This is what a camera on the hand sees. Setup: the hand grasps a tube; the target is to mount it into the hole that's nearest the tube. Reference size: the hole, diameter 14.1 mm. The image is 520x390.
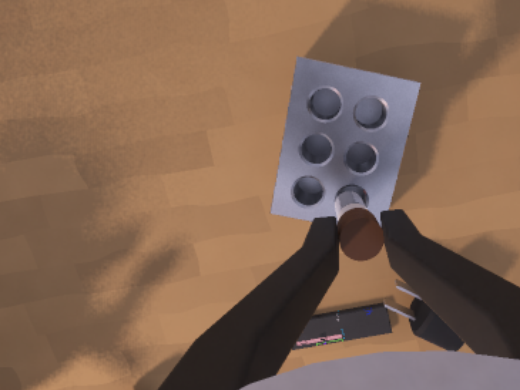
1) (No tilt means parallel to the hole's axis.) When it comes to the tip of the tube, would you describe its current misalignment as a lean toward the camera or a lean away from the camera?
Away
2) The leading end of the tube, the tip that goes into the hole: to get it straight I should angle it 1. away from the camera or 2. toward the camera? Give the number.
2
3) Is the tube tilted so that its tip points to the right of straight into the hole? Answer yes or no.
no
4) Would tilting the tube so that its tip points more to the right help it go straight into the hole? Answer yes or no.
yes
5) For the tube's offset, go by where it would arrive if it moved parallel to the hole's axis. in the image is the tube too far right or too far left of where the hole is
too far left
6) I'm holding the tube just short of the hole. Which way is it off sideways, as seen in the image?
Left.
